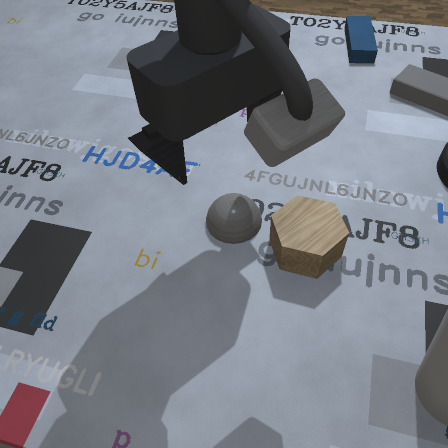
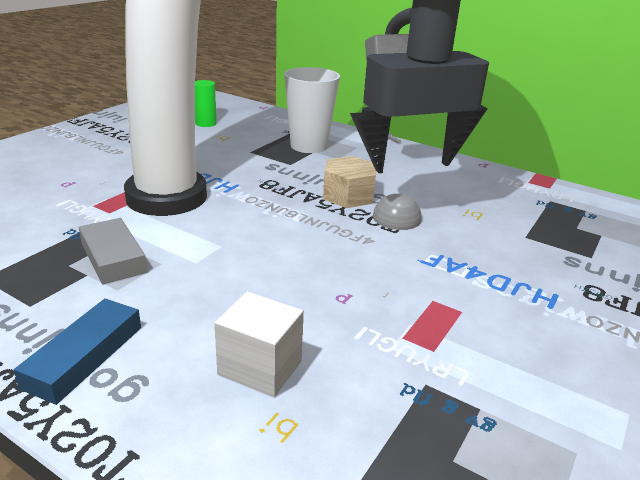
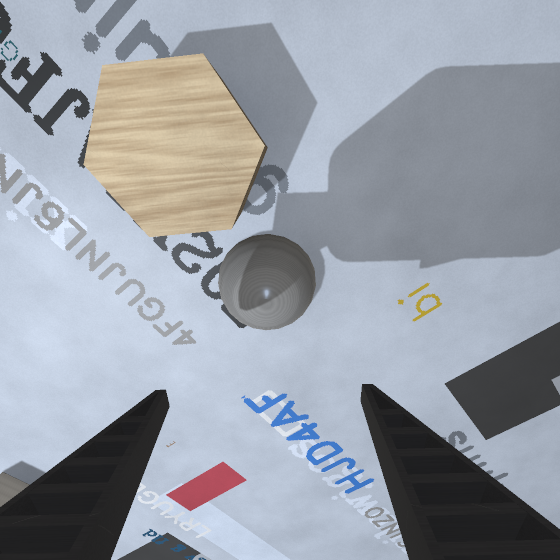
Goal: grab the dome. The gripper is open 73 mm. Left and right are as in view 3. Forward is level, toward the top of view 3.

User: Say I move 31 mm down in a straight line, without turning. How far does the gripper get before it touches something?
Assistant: All the way
